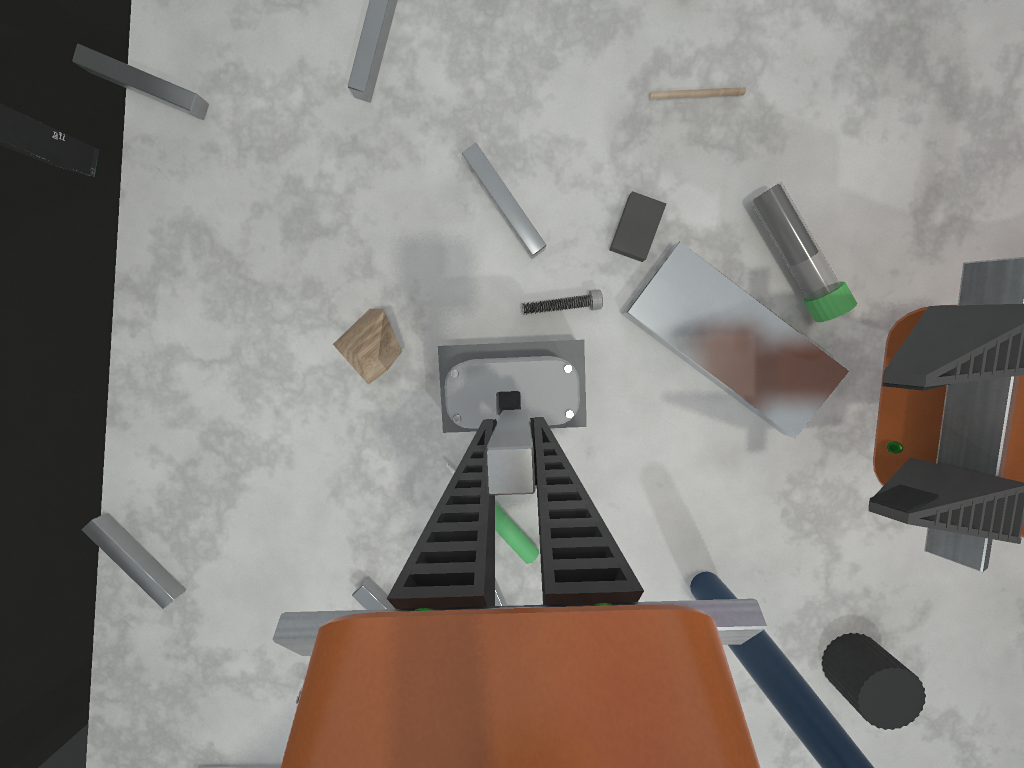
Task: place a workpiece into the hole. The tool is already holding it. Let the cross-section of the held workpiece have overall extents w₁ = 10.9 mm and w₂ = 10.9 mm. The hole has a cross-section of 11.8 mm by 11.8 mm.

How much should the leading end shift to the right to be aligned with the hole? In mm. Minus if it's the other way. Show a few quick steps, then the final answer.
Leading end at [515, 423], hole at [508, 403]
Gap along the axis ≈ 38.5 mm
Pushed straight in, it lands at [515, 408]
Its miss has a component of 7.3 px to the right
Scale that way ≈ 2.03 px/mm
Offset = 7.3 / 2.03 = 3.6 mm
Answer: -3.6

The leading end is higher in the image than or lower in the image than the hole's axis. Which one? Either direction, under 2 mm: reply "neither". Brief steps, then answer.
Leading end at [515, 423], hole at [508, 403]
Gap along the axis ≈ 38.5 mm
Pushed straight in, it lands at [515, 408]
Its miss has a component of 5.0 px toward the bottom of the picture
Scale that way ≈ 2.01 px/mm
Offset = 5.0 / 2.01 = 2.5 mm
Answer: Lower

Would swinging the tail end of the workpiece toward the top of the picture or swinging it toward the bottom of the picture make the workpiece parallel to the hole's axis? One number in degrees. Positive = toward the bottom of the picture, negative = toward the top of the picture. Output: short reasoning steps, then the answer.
Leading end at [515, 423]
50 mm back along its center line: [512, 449]
If it were straight, that would be at [515, 456]
The difference has a component of 7.5 px toward the top of the picture
At about 3.5 px/mm, that's 7.5 / 3.5 = 2.1 mm
Its tail end leans asin(2.1 / 50) = 2° that way, so its leading end points toward the bottom of the picture
Answer: 2

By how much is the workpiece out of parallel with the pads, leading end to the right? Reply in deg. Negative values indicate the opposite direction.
0

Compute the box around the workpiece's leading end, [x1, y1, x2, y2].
[502, 410, 528, 435]

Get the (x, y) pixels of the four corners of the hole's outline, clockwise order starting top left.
[496, 391], [520, 390], [521, 414], [497, 415]

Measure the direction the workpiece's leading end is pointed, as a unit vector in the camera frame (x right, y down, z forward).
[0.02, -0.05, 1.00]

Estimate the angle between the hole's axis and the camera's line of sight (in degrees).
8

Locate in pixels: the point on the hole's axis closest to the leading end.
[506, 417]

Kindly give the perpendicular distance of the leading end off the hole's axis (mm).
4.4
